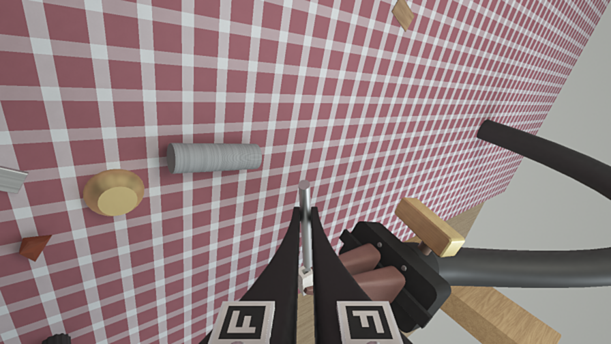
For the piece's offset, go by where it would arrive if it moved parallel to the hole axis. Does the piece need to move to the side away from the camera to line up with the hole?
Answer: Yes
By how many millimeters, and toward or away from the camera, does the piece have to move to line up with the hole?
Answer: 3.8 mm away from the camera.
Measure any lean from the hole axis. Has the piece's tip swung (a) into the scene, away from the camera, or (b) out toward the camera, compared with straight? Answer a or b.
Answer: b
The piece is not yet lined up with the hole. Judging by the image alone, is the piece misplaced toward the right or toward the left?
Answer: Toward the right
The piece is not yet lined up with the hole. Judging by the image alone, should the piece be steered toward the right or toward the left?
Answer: Toward the left
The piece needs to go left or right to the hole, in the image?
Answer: Left
